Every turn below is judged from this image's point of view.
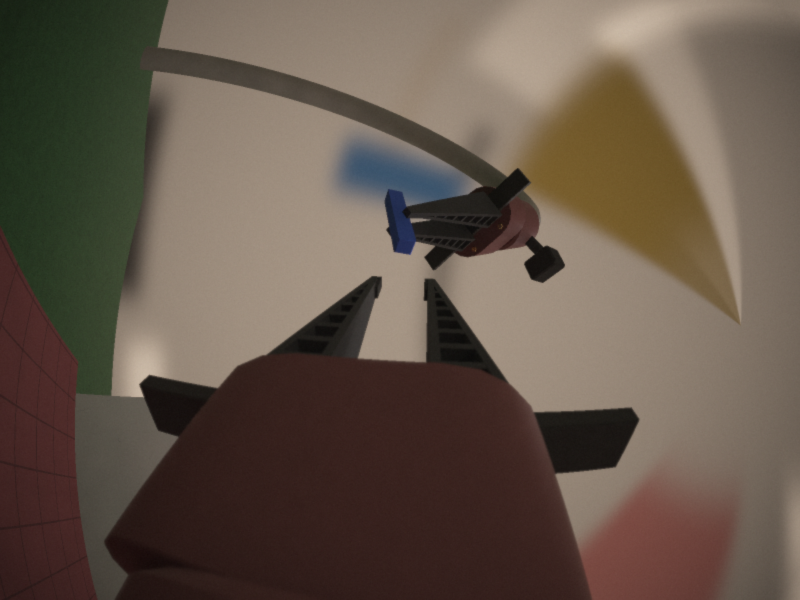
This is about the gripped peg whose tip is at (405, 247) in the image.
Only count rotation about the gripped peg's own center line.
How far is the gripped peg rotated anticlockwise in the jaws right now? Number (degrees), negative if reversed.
19

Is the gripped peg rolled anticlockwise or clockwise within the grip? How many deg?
19° anticlockwise
